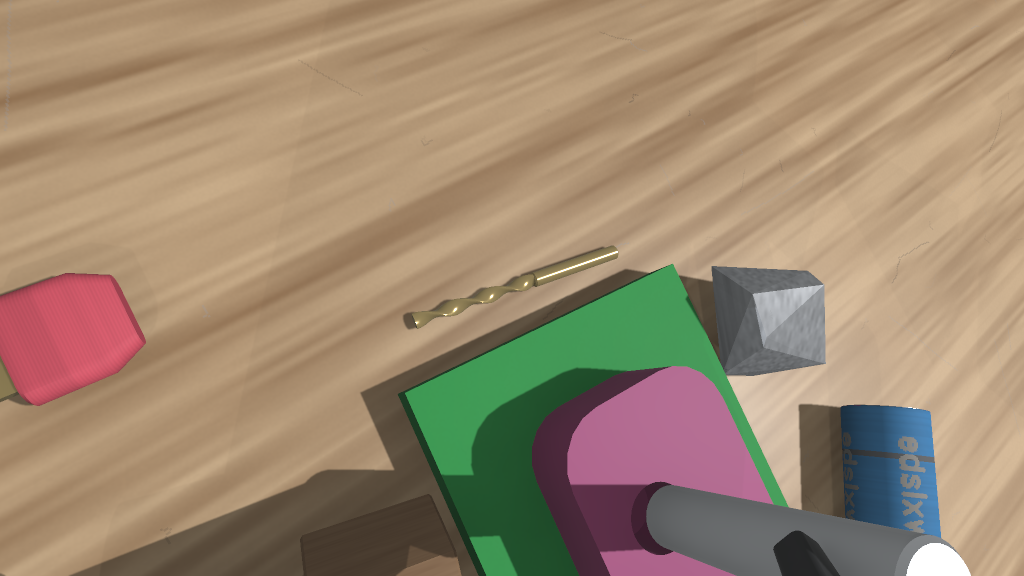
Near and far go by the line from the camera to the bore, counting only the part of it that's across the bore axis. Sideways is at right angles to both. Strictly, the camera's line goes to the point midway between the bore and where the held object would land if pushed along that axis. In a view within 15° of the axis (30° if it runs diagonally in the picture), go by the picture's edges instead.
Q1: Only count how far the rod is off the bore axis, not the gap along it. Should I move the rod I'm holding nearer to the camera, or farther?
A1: I should move it nearer.
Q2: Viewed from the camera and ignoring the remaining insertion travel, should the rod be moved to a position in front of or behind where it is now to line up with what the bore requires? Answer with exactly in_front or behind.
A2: in_front
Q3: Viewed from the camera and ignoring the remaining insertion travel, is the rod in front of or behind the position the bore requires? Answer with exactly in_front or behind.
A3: behind
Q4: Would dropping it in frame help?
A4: Yes
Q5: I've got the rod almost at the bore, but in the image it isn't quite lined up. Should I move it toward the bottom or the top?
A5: bottom
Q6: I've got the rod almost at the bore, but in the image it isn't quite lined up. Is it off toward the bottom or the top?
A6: top
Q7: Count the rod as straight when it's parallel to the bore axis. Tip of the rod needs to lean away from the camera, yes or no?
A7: No
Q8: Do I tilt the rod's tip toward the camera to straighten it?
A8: Yes.
